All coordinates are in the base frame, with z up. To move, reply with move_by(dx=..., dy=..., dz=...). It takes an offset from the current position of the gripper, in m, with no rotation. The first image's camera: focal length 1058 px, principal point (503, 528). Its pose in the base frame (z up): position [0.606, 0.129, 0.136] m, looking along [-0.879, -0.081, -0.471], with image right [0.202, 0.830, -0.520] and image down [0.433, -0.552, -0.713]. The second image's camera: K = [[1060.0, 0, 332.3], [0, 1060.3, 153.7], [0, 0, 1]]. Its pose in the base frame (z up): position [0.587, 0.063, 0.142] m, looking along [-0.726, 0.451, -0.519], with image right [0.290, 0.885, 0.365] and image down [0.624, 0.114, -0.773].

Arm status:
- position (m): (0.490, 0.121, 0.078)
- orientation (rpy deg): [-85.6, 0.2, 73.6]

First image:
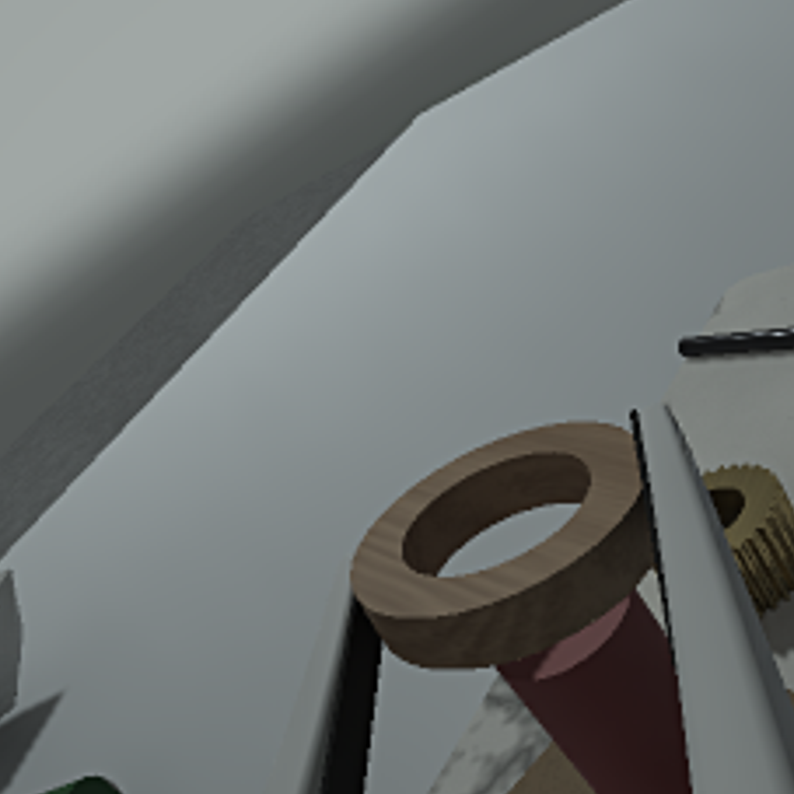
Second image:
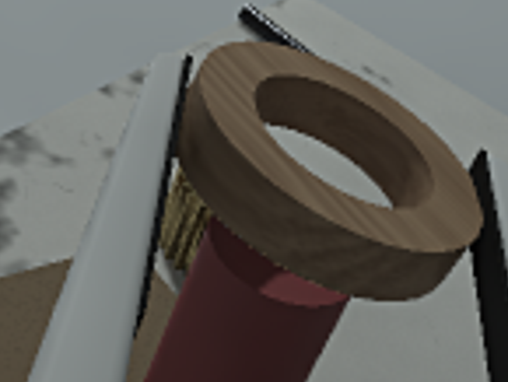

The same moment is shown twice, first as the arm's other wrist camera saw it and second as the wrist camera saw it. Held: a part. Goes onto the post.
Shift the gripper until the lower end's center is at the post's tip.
move_by(dx=0.000, dy=0.000, dz=-0.009)
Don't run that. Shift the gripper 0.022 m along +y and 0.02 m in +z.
move_by(dx=0.000, dy=0.022, dz=0.020)
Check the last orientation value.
[-85.6, 0.2, 73.6]
